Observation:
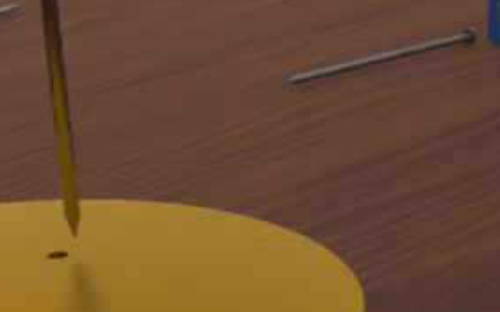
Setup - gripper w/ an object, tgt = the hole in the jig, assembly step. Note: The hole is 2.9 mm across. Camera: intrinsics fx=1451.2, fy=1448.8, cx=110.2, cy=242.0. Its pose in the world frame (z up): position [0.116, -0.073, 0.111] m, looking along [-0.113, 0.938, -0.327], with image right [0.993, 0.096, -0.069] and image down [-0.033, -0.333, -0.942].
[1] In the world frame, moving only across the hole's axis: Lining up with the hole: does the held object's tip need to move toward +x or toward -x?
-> -x
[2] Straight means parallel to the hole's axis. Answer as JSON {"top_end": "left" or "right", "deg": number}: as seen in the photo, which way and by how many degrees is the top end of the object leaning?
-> {"top_end": "left", "deg": 1.5}
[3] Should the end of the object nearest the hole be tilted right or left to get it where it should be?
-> left
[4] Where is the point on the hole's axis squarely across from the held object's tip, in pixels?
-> (56, 238)
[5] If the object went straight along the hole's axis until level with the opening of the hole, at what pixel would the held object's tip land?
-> (76, 254)
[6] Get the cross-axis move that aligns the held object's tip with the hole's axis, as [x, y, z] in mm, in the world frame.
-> [-2.6, -0.2, 0.0]
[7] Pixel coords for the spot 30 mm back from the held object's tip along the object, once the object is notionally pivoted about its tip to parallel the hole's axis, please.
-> (57, 20)
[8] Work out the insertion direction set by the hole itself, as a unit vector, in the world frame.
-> [0.00, 0.00, -1.00]
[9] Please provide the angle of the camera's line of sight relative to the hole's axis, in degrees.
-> 70.6°
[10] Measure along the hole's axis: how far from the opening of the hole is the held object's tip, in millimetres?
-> 2.4 mm
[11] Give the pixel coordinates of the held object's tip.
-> (75, 237)
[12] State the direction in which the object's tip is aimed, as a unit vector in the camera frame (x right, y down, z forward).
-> [0.09, 0.93, 0.36]
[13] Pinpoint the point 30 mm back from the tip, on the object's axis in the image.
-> (51, 22)
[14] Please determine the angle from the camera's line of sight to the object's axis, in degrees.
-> 69.4°
